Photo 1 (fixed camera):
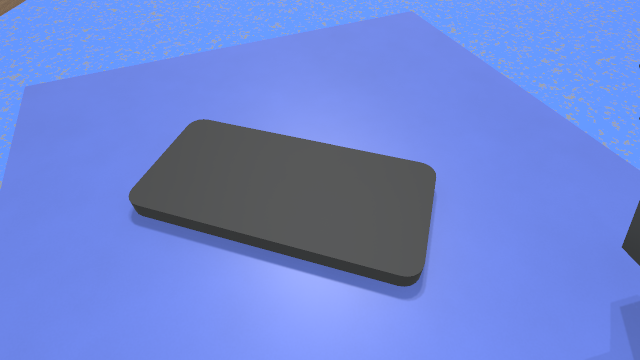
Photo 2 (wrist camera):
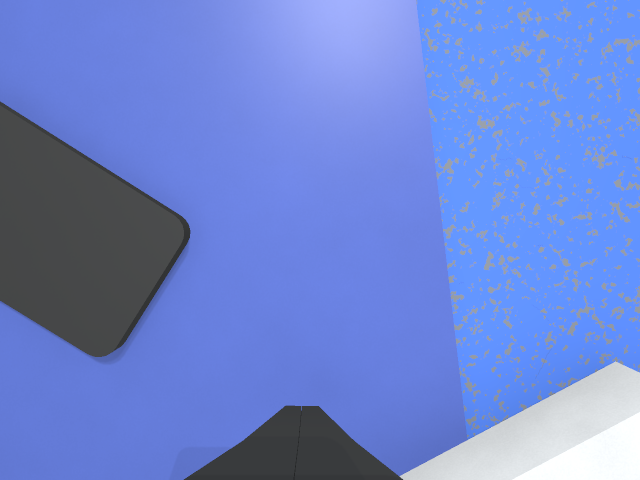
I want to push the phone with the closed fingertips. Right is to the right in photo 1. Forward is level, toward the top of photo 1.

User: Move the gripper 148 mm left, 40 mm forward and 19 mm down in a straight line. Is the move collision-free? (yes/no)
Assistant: no
